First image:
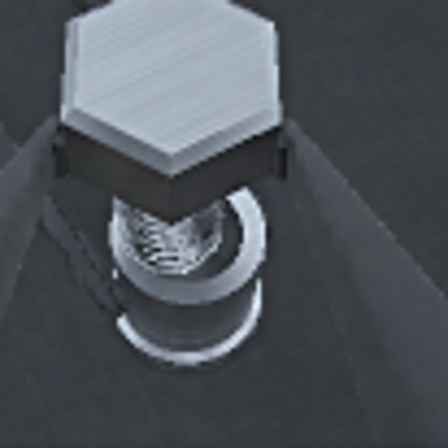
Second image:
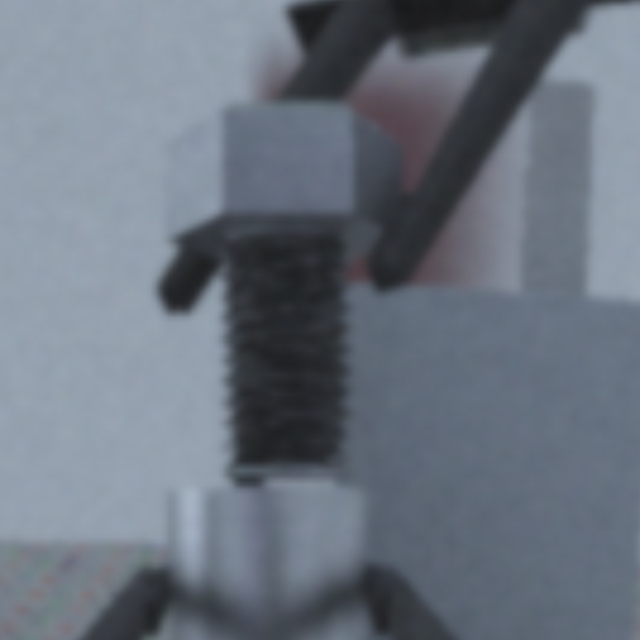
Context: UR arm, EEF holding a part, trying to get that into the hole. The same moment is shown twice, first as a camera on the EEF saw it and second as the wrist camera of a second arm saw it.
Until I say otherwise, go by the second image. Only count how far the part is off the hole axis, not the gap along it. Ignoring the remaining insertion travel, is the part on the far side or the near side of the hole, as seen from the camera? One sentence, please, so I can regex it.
It is on the near side.
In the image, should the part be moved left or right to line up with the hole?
Left
